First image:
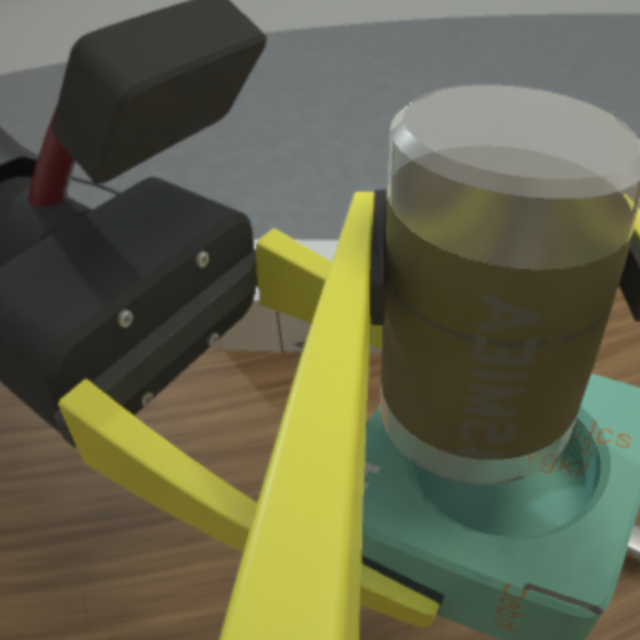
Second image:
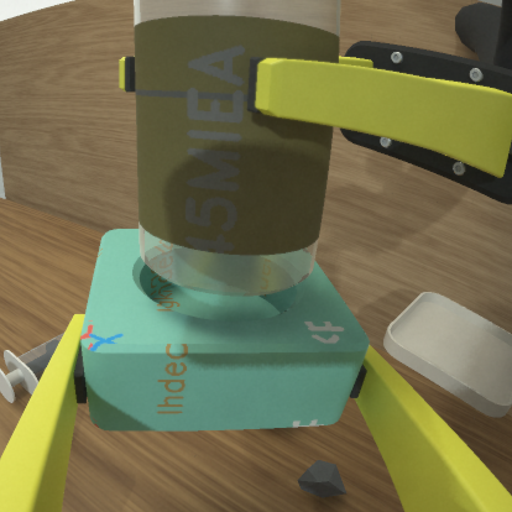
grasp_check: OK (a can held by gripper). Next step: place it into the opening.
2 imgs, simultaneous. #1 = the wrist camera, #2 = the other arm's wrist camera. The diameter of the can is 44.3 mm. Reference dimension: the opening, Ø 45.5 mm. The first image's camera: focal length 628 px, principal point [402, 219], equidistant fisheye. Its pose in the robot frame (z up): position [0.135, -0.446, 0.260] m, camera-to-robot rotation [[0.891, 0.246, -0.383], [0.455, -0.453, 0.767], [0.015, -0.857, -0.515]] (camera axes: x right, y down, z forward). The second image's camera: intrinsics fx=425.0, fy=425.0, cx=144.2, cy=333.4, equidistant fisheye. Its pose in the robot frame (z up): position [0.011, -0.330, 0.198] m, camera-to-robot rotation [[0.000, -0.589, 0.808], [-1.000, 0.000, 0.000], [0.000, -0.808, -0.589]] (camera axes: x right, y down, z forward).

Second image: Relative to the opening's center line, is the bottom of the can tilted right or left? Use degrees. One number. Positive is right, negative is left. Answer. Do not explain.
+1
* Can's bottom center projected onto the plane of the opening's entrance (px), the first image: [472, 437]
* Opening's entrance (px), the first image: [508, 450]
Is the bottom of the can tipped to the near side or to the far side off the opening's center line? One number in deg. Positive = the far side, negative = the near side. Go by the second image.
-1
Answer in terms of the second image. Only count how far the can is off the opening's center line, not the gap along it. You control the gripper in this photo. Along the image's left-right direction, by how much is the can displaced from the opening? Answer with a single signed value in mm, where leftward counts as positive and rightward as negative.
-1.6 mm
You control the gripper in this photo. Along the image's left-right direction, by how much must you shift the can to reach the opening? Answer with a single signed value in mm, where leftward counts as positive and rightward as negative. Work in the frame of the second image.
+1.6 mm
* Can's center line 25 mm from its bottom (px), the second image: [233, 161]
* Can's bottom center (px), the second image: [226, 257]
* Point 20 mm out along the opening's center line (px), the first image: [520, 393]
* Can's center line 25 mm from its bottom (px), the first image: [491, 330]
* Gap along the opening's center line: 9.2 mm
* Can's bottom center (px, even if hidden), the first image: [476, 411]
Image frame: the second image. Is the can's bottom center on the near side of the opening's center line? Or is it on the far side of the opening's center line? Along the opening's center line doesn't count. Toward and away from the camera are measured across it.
Near side
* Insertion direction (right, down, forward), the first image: [-0.01, 0.86, 0.51]
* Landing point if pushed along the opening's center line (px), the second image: [223, 288]
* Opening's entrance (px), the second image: [219, 272]
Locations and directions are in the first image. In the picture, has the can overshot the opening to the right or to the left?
It has overshot to the left.
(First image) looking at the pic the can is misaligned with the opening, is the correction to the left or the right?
to the right
